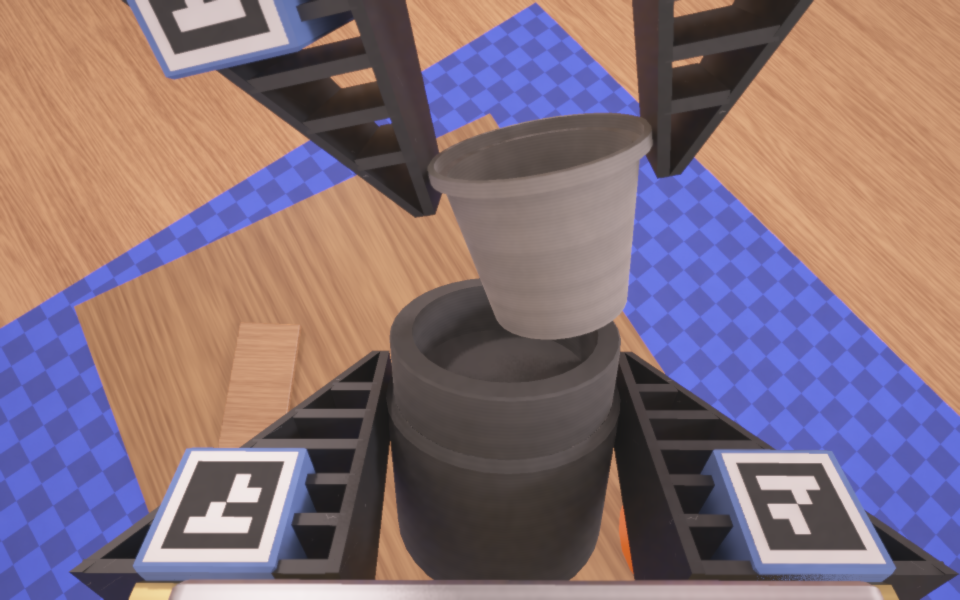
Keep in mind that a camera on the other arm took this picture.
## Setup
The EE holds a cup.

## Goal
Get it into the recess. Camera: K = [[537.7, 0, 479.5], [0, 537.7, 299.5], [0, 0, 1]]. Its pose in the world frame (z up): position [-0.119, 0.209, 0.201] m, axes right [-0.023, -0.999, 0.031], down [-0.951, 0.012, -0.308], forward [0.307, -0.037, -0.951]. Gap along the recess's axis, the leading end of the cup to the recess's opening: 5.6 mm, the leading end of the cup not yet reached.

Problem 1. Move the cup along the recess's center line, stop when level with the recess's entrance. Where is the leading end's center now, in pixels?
(556, 330)
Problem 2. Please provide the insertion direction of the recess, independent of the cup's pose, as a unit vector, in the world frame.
[-0.69, 0.00, -0.72]
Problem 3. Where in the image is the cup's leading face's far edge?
(558, 271)
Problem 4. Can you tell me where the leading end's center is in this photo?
(559, 301)
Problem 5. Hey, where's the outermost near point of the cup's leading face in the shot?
(560, 338)
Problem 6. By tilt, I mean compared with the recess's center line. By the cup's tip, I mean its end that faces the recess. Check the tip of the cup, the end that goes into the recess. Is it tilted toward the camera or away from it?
Away from it
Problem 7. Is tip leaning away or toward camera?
away
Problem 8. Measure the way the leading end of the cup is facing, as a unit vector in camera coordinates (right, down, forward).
[0.20, 0.85, 0.48]
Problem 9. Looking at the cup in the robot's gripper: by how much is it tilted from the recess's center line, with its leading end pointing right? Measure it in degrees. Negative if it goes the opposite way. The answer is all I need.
12
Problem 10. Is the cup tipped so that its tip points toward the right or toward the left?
Its tip points toward the right.
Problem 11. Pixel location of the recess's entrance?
(504, 326)
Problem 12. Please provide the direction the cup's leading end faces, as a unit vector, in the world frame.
[-0.67, -0.21, -0.71]
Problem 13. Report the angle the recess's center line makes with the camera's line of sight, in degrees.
59
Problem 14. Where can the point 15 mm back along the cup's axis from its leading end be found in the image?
(546, 218)
